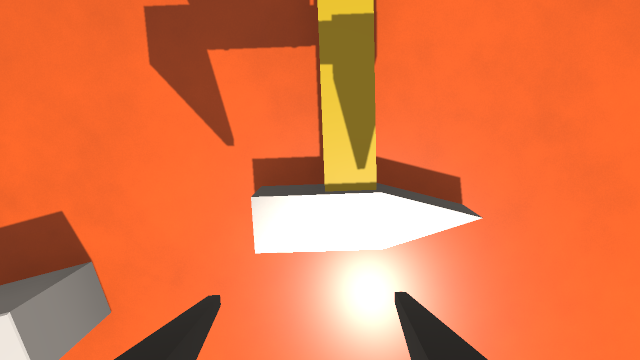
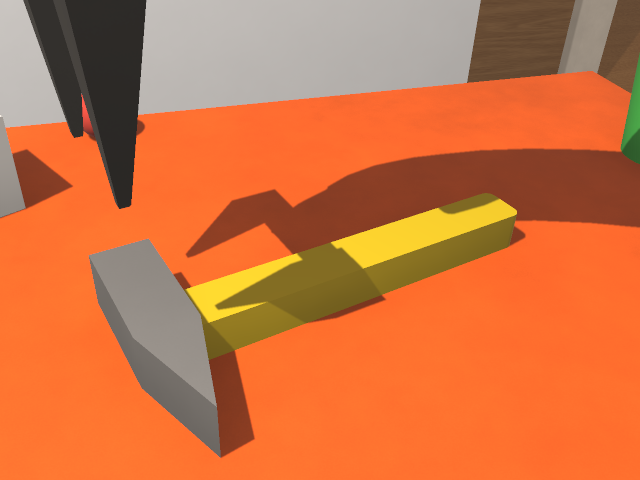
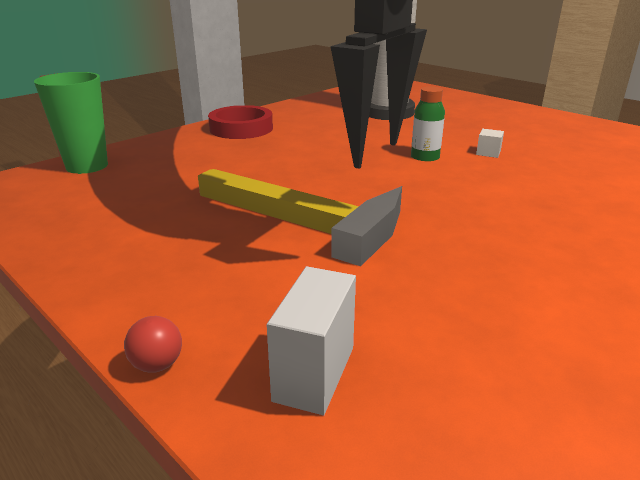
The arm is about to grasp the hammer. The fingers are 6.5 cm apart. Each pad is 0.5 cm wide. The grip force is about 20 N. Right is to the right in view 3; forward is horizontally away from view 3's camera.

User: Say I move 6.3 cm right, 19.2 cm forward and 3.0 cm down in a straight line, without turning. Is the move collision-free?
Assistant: Yes.
